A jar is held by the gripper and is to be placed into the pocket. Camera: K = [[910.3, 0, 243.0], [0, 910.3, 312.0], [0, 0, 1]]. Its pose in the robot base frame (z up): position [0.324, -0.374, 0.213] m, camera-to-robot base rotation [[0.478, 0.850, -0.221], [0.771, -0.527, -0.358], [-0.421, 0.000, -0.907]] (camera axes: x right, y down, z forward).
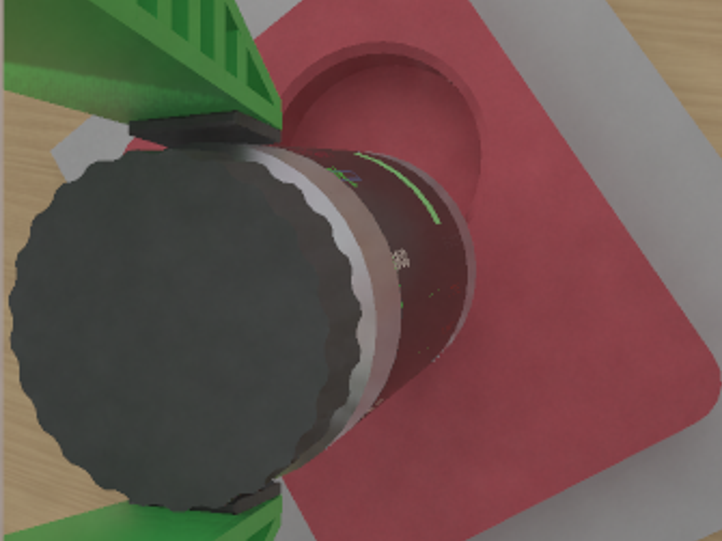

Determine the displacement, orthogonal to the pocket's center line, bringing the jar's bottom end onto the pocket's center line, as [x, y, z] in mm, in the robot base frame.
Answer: [-21.1, 10.3, 0.0]
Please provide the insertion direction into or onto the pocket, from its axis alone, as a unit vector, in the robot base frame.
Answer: [0.00, 0.00, -1.00]
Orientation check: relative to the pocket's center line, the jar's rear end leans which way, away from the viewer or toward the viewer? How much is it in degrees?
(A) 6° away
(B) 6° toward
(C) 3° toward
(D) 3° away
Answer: C
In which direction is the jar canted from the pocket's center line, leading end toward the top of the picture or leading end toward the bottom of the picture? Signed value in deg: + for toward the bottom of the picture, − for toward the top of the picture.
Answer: -7
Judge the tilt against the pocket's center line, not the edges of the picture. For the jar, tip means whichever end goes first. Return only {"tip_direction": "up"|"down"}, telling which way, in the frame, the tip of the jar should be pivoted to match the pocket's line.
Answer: {"tip_direction": "down"}
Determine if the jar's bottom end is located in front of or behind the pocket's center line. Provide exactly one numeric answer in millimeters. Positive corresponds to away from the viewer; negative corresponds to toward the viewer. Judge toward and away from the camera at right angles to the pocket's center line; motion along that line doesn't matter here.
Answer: -10.1
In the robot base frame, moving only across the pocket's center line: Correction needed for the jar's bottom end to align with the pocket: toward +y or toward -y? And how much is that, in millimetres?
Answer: +y, 10.3 mm
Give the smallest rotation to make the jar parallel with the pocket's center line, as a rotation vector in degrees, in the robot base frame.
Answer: [-4, -7, 0]
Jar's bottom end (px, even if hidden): [361, 269]
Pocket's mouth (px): [366, 162]
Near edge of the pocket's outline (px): [472, 194]
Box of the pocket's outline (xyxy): [265, 51, 478, 273]
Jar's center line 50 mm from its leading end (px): [263, 300]
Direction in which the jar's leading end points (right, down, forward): [0.42, -0.14, 0.90]
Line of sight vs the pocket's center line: 19°
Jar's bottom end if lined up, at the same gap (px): [350, 154]
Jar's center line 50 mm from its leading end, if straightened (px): [261, 254]
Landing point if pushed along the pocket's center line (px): [377, 271]
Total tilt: 8°
